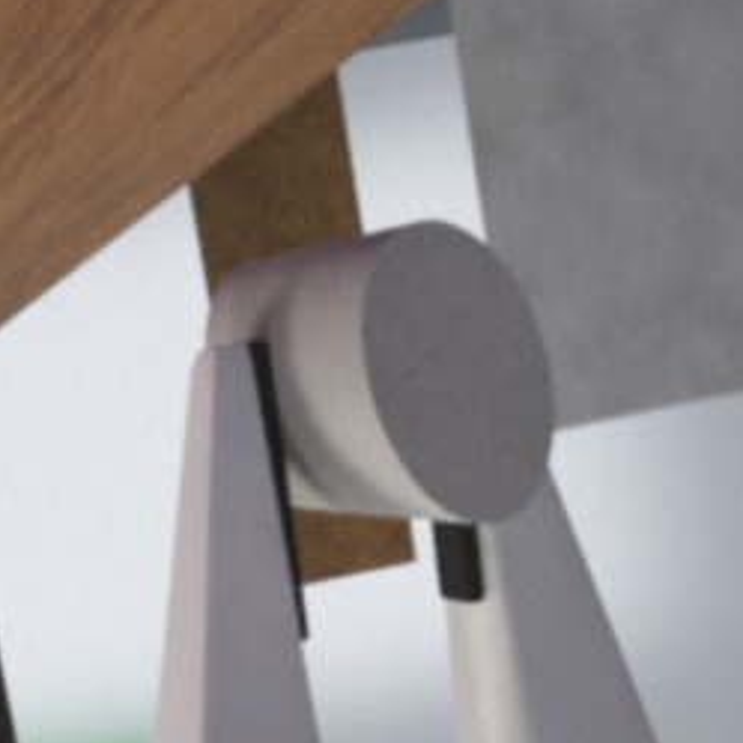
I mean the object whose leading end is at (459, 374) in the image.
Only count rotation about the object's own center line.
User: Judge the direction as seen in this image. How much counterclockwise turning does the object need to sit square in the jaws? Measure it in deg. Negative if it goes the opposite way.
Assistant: -12.6
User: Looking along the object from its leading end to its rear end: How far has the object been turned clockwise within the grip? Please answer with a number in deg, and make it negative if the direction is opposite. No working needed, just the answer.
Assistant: -12.6
